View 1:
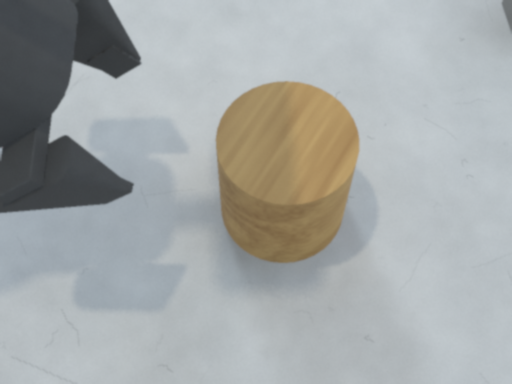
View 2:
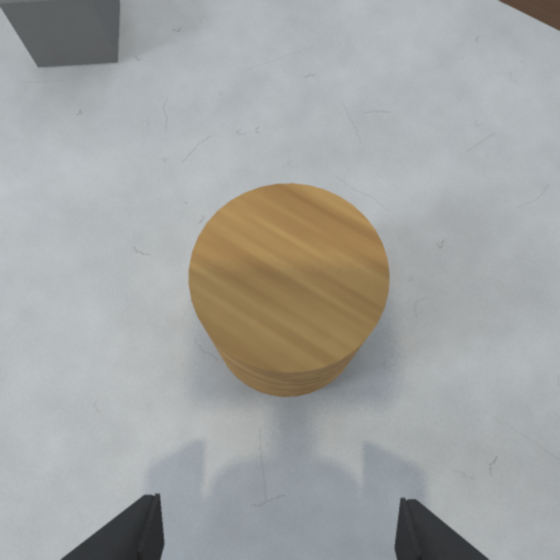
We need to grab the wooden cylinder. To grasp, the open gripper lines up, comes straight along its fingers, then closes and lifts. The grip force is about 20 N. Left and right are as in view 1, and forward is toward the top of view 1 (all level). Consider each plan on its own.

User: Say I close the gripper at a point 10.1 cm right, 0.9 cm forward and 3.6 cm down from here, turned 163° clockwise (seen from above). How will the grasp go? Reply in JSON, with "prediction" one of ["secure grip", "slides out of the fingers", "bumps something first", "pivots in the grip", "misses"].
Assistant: {"prediction": "slides out of the fingers"}

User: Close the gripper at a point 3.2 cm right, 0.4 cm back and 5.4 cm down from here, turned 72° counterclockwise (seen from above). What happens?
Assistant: A finger hits the wooden cylinder on the way in.

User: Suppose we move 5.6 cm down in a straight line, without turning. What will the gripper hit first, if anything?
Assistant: Nothing
